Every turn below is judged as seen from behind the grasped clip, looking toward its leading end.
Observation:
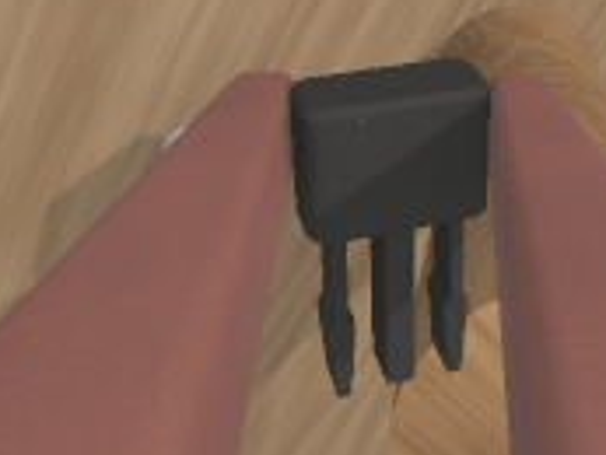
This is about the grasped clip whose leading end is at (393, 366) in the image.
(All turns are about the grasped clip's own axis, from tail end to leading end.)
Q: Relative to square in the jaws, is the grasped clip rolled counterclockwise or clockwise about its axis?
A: counterclockwise
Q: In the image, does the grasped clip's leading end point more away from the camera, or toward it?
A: away
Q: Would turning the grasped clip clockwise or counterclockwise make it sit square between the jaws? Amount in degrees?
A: clockwise, 18.6°
